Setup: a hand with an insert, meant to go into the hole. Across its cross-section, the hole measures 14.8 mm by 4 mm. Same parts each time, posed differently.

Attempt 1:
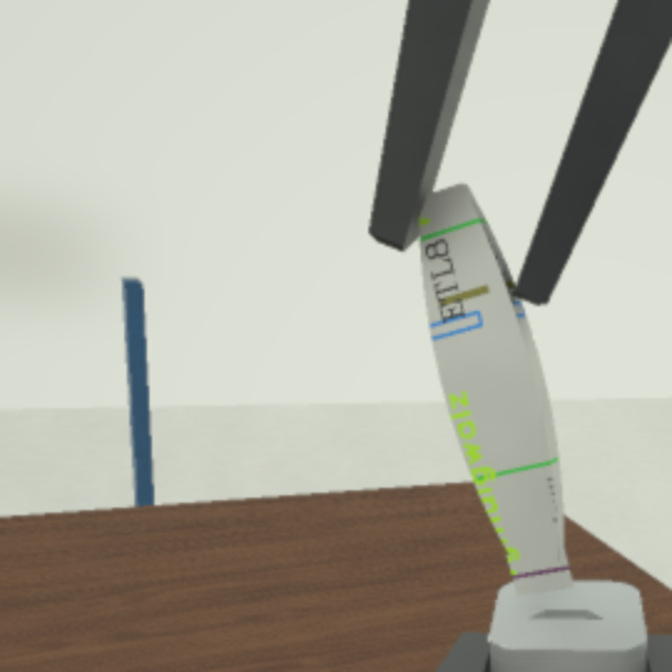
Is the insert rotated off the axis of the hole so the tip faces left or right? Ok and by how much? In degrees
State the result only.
14° right
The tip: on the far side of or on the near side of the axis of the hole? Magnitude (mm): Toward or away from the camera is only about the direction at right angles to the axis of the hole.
4 mm to the far side

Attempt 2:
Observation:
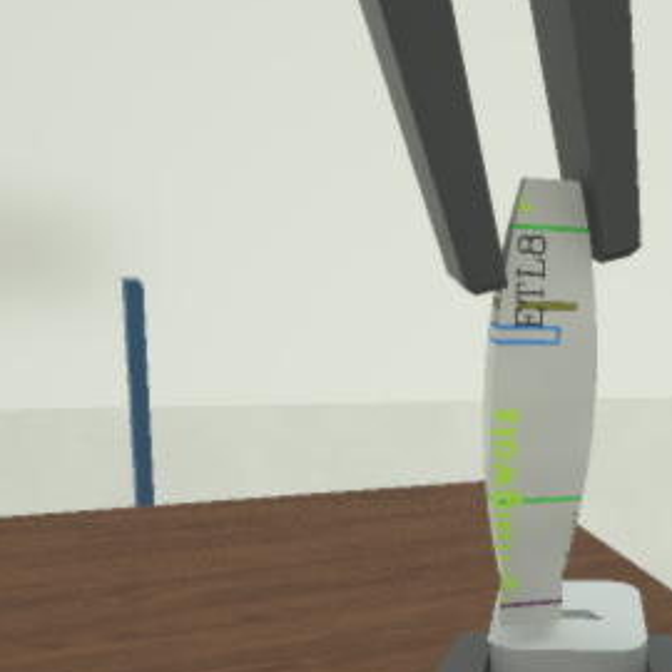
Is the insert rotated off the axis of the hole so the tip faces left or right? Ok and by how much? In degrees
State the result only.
3° left
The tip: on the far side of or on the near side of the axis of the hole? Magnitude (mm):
5 mm to the near side

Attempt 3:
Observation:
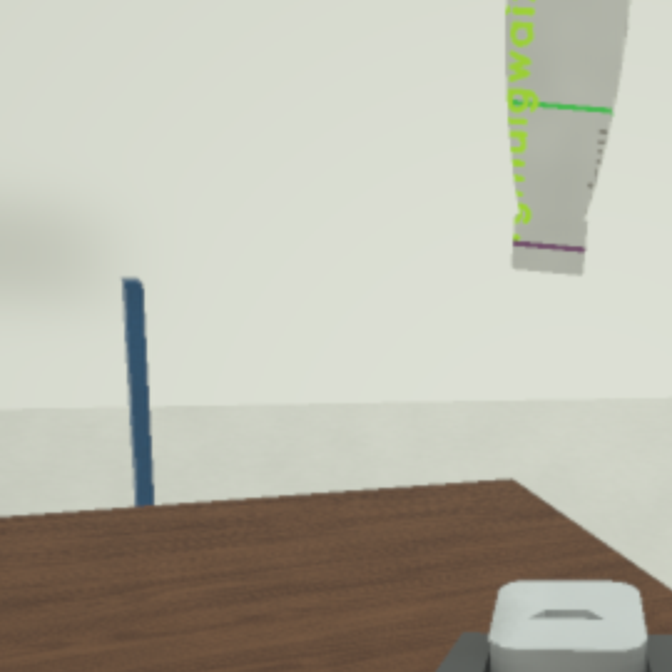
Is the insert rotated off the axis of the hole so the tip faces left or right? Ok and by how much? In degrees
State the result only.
5° left
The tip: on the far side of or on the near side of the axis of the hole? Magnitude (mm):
2 mm to the near side

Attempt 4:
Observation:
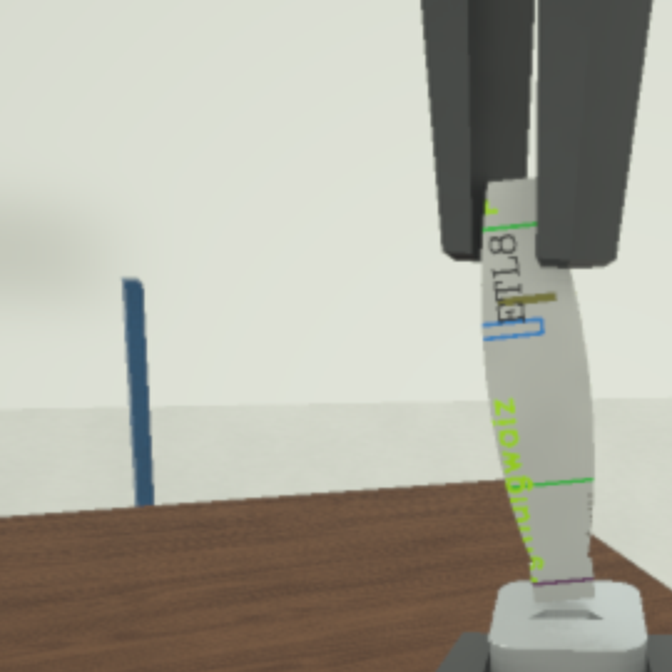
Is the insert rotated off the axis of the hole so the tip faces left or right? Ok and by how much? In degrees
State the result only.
7° right
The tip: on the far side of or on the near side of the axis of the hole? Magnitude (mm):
4 mm to the far side
